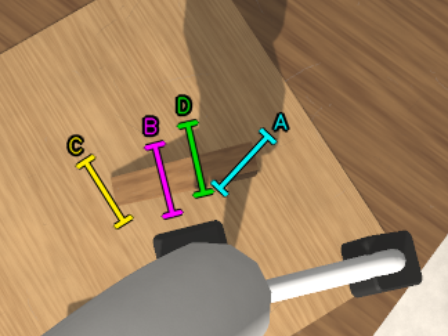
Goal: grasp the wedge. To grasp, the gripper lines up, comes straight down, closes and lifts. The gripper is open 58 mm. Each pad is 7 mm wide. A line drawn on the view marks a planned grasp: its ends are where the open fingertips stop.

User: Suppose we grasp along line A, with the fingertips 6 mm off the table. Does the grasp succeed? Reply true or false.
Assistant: false
